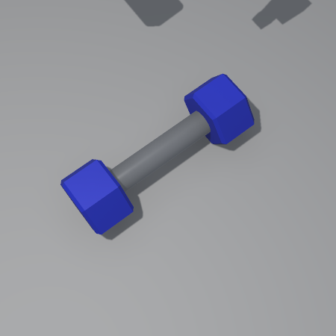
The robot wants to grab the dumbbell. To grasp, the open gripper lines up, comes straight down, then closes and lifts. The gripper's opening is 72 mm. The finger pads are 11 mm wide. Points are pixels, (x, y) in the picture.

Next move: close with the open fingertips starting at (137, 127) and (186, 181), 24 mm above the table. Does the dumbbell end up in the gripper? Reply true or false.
true
